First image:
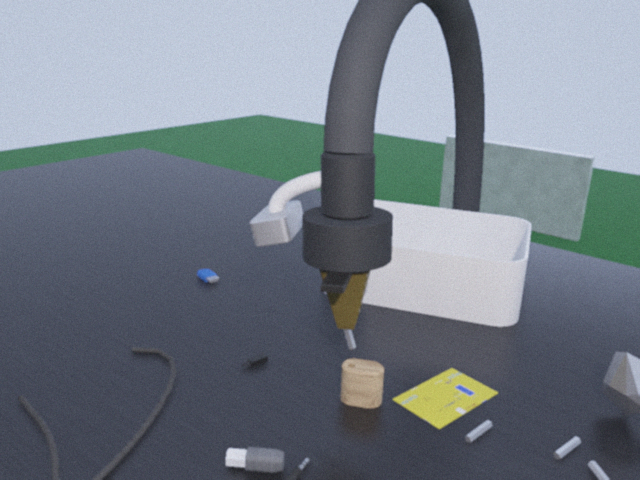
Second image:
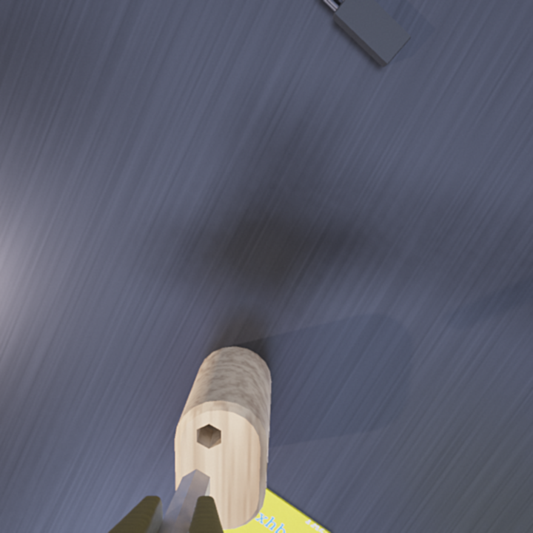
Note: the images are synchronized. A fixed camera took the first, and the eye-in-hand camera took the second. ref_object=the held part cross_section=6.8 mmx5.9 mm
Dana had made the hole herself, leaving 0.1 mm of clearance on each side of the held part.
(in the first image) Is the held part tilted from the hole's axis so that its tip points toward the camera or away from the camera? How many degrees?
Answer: toward, 5 deg

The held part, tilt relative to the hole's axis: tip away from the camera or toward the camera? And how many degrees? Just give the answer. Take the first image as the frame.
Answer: toward, 5 deg

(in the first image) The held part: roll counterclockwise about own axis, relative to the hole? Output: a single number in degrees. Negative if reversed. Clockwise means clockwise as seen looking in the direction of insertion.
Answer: +1

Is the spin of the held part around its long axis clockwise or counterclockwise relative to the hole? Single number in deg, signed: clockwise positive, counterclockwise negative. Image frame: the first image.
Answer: -1

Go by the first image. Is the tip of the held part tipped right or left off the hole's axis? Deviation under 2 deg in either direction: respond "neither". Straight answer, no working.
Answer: right

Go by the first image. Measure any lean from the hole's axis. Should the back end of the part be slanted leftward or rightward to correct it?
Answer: It should be slanted rightward.
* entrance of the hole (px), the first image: (351, 365)
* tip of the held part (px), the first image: (352, 347)
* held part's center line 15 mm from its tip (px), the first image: (348, 332)
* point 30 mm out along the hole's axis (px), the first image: (353, 335)
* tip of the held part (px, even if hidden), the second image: (196, 484)
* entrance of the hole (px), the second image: (208, 436)
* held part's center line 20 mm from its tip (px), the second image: (181, 527)
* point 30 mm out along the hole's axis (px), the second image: (184, 527)
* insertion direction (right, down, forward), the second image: [0.03, -0.24, 0.97]
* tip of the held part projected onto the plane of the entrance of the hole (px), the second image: (209, 436)
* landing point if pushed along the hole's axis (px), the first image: (351, 365)
